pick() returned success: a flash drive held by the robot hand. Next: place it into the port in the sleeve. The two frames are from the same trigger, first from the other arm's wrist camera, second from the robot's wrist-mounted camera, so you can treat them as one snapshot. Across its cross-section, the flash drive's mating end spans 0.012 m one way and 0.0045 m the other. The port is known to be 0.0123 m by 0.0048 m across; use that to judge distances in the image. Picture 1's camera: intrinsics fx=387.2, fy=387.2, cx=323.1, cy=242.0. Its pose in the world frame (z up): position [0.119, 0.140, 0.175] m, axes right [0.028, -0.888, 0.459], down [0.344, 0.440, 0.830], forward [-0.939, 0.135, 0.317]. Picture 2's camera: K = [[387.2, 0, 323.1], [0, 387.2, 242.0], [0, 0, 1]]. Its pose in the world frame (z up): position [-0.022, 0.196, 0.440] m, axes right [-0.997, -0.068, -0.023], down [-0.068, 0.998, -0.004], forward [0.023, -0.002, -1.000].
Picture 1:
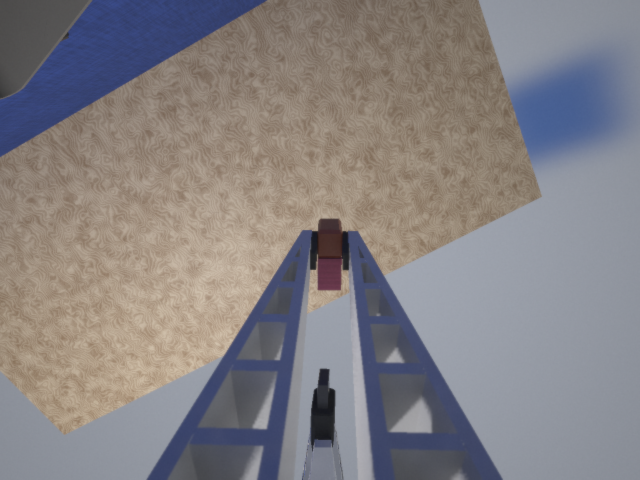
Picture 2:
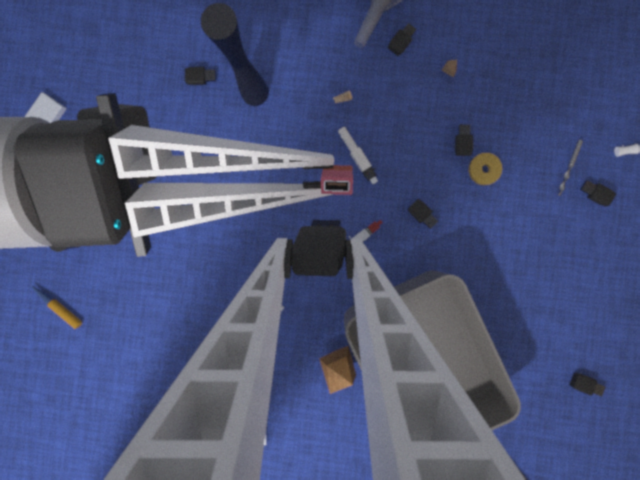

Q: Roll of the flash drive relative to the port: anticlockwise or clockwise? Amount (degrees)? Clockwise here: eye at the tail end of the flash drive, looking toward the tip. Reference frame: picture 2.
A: Anticlockwise, 4 degrees
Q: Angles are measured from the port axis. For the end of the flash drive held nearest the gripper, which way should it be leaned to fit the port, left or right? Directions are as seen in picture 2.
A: right
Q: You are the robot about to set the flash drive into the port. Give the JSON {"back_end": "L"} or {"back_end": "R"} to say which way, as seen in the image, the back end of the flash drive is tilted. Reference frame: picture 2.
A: {"back_end": "L"}
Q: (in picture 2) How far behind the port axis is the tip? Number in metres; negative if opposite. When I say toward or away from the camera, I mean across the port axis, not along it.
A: +0.0019
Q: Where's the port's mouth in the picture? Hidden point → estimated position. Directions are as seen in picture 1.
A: (329, 281)
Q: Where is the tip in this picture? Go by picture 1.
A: (323, 376)
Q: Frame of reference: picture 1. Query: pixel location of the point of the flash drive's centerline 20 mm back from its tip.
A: (323, 415)
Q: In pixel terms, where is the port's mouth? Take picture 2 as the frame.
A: (336, 186)
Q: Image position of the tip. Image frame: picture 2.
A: (326, 224)
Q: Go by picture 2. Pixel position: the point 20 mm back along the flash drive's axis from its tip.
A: (320, 246)
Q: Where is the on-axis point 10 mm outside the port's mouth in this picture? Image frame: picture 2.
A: (336, 192)
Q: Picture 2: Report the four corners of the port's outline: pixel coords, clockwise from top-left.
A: (325, 181), (348, 182), (348, 190), (324, 190)
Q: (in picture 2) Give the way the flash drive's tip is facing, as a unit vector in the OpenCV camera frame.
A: [0.13, -0.46, 0.88]
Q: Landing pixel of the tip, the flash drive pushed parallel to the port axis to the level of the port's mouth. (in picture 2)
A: (330, 189)
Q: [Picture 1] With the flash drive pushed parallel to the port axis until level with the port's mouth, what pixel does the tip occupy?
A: (324, 284)
